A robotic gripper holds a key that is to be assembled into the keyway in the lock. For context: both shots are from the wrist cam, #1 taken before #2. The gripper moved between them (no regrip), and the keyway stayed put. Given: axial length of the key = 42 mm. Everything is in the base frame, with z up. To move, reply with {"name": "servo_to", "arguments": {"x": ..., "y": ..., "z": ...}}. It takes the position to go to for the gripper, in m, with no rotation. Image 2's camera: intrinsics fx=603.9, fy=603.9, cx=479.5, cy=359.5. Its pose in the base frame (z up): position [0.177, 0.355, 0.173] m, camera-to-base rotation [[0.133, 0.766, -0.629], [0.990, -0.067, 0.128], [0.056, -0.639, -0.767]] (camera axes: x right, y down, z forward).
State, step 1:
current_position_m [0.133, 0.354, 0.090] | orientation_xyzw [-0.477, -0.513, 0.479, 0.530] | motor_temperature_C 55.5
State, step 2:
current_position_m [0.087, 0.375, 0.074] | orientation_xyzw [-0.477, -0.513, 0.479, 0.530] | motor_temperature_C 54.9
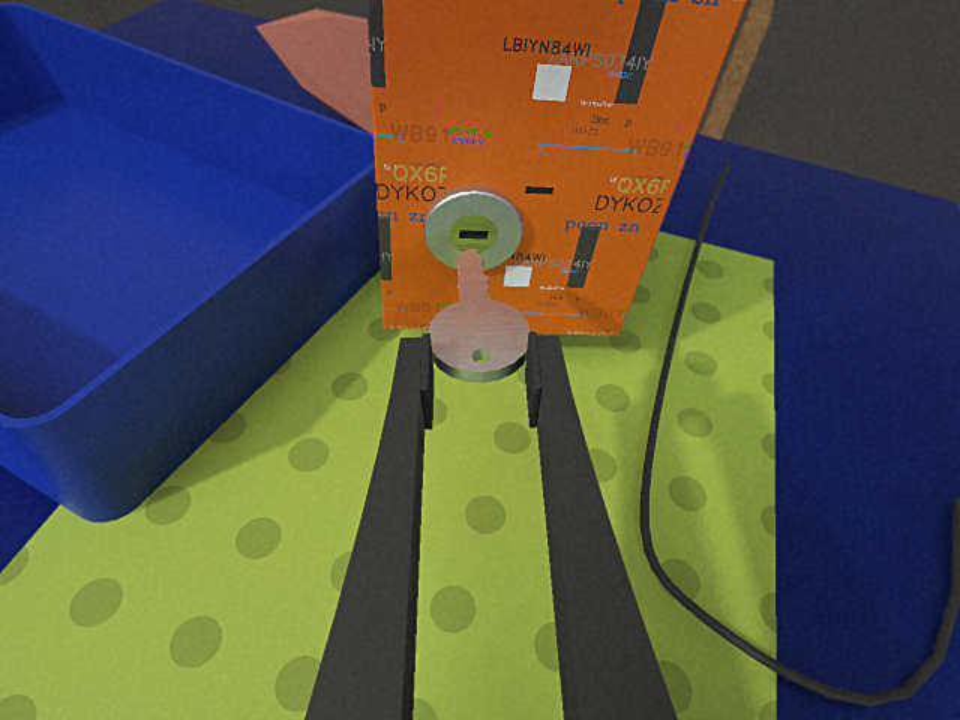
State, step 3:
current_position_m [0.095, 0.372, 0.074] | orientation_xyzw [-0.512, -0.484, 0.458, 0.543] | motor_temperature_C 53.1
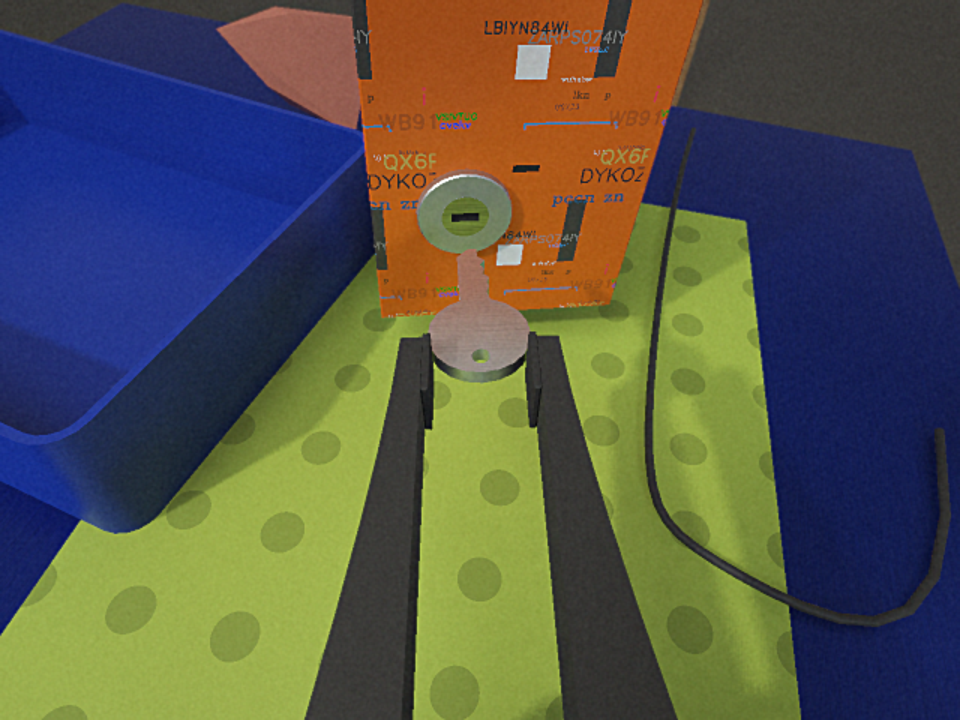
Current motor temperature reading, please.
53.1 C
